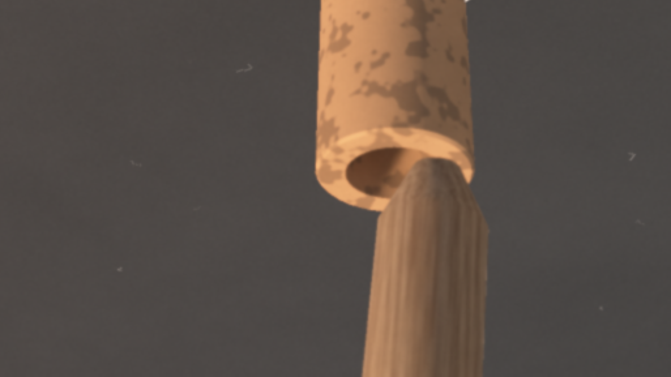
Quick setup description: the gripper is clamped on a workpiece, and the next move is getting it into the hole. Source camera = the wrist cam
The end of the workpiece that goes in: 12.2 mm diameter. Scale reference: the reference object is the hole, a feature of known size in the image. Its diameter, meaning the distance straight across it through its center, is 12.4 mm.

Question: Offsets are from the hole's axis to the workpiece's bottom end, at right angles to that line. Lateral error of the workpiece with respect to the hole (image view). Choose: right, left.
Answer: Right
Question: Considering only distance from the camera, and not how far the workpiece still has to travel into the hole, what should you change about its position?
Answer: Move it farther from the camera
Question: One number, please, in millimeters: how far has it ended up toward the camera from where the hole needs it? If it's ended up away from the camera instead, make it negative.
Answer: +11.8 mm
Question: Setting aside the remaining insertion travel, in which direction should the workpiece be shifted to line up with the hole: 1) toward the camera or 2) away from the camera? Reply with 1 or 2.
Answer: 2
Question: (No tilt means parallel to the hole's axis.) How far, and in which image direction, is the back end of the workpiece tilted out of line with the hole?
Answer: 5° to the left
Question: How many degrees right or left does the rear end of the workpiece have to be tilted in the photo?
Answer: 5° right.
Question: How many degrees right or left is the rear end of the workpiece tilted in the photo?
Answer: 5° left.
